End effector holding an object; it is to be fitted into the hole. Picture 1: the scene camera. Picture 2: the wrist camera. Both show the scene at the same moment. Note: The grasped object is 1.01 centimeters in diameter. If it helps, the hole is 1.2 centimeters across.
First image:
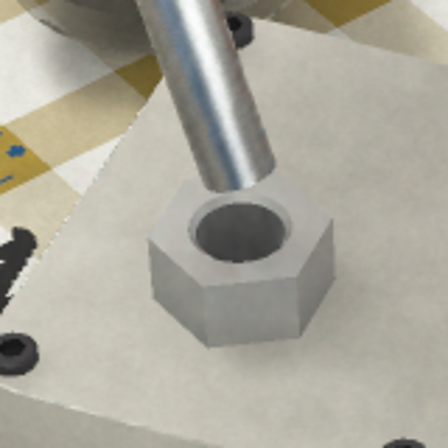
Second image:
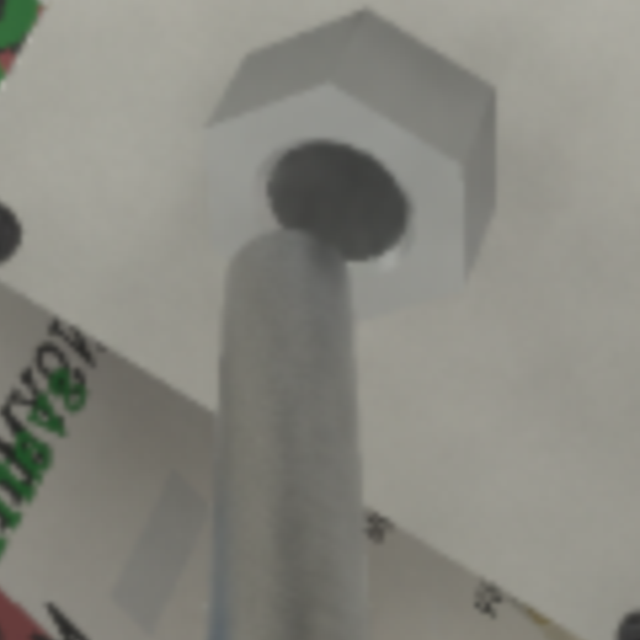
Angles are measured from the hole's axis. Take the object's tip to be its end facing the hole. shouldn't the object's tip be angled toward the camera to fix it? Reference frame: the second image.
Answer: yes

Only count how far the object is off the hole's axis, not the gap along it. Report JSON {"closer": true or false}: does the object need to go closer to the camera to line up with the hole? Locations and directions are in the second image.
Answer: {"closer": true}

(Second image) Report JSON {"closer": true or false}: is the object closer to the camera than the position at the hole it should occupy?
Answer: {"closer": false}

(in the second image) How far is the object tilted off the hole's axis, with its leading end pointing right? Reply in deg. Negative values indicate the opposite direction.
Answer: -11
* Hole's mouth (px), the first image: (240, 227)
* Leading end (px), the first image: (239, 173)
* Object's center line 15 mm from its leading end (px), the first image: (203, 73)
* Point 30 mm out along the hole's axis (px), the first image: (228, 53)
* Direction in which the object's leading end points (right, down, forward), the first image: [0.25, 0.81, 0.52]
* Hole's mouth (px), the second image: (333, 209)
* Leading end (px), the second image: (287, 288)
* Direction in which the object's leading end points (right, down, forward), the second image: [0.00, -0.33, 0.95]
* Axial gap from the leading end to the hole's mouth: 10.3 mm
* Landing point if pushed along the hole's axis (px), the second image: (324, 211)
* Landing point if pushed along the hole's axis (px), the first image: (243, 231)

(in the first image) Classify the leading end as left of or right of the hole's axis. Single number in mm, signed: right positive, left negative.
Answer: +0.4

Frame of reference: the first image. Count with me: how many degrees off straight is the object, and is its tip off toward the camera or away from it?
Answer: 17 degrees, toward the camera.

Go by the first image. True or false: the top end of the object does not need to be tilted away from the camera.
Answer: True
